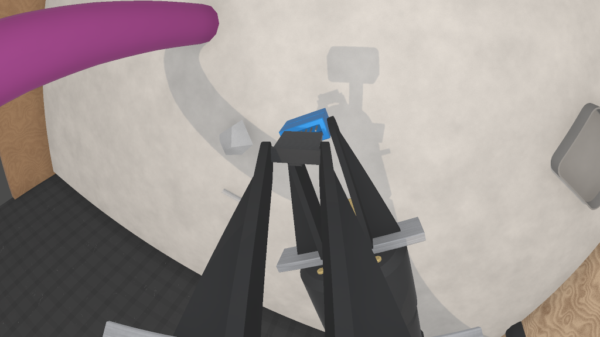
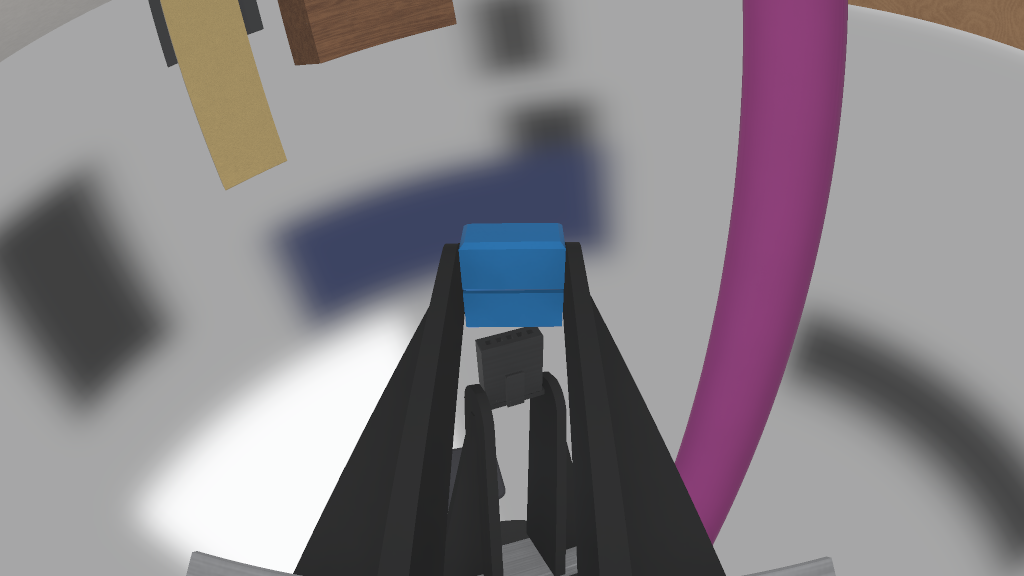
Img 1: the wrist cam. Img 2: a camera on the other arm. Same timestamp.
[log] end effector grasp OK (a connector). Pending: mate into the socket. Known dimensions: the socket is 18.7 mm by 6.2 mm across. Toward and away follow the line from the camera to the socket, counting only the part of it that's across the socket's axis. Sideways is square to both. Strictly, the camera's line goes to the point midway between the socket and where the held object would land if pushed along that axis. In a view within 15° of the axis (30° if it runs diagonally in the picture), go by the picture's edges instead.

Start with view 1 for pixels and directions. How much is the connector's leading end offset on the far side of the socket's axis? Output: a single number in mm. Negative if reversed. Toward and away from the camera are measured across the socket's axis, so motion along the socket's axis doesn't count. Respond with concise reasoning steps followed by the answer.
View 1: leading end at x=303, y=137, socket at x=304, y=135
View 2: leading end at x=509, y=337, socket at x=514, y=313
Let g be the gap along the axis, d the offset away from view 1's camera, and s the offset to the right in view 1
s ≈ 0.0 mm
In view 1 it looks 1.0 mm out along the axis: 0.33 g + 0.94 d = 1.0
In view 2 it looks 6.3 mm out along the axis: 0.78 g + 0.47 d + 0.41 s = 6.3
Solving: g = 9.4 mm, d = -2.2 mm
Answer: -2.2

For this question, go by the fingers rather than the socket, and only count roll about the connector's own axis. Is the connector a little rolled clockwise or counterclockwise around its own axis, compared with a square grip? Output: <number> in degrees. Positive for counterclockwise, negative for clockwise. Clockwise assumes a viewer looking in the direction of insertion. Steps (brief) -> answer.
Across its leading end, its midline runs from x=284, y=136 to x=322, y=138
Square in the fingers, that would run from x=284, y=136 to x=322, y=138
So it's rolled about 0°
Answer: 0

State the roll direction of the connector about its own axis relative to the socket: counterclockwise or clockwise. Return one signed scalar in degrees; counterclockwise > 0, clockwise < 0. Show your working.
Across its leading end, its midline runs from x=284, y=136 to x=322, y=138
Matched to the socket, that would run from x=285, y=142 to x=321, y=131
So it's rolled about 21° clockwise
Answer: -21

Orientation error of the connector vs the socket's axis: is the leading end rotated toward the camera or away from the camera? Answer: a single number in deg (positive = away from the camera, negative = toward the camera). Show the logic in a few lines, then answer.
If it were straight, the connector would be seen about 20° from end-on
It's seen about 20° from end-on
Its rear end leans 20 - 20 = 0°
Answer: 0
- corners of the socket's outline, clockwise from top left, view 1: x=285, y=135, x=319, y=123, x=323, y=135, x=289, y=146
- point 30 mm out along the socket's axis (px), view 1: x=294, y=157
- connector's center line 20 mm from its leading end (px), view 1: x=296, y=152
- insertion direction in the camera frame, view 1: [0.14, -0.41, 0.90]
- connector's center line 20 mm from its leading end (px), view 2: x=511, y=386
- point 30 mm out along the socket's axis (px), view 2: x=516, y=392
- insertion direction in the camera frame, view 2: [-0.02, -0.81, -0.58]
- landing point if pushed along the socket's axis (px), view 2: x=508, y=309
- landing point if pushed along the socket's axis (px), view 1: x=305, y=131
